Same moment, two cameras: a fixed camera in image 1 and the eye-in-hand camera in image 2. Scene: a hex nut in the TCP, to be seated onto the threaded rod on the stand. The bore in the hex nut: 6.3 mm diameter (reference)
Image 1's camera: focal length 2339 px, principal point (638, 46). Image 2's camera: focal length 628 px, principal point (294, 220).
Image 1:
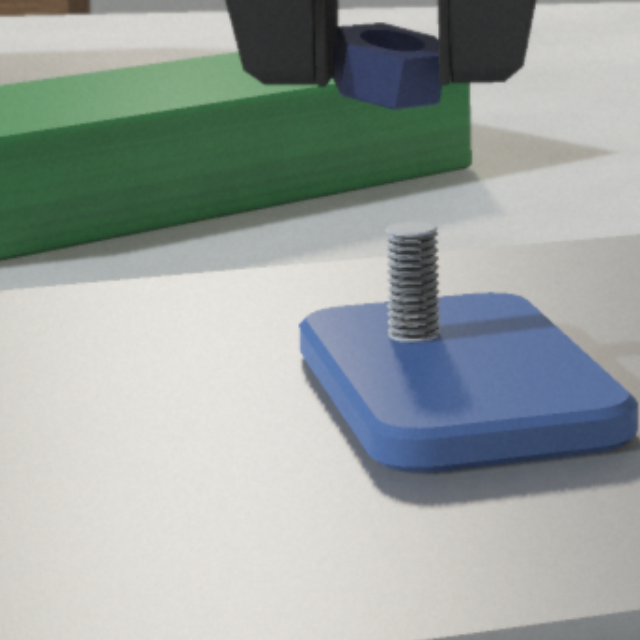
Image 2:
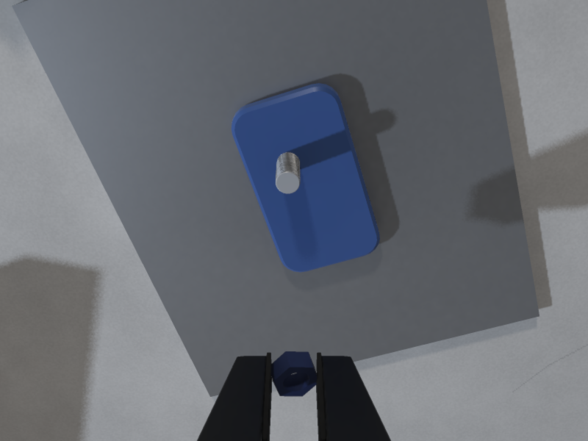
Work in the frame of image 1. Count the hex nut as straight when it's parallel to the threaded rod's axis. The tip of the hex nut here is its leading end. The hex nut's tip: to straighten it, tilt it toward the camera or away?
Toward, by 8°.
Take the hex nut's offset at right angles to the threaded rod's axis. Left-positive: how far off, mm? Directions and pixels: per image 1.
2.5 mm
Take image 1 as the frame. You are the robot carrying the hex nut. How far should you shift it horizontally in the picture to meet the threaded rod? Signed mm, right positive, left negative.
+2.5 mm
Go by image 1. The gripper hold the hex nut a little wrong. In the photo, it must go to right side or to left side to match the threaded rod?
Right side
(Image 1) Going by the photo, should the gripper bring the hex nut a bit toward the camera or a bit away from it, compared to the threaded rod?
A bit away from the camera, 36.7 mm.
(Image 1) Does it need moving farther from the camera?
Yes.
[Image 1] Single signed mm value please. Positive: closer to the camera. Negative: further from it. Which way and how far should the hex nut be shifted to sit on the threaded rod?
-36.7
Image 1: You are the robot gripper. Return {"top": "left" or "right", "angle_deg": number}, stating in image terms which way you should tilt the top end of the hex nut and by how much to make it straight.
{"top": "left", "angle_deg": 11}
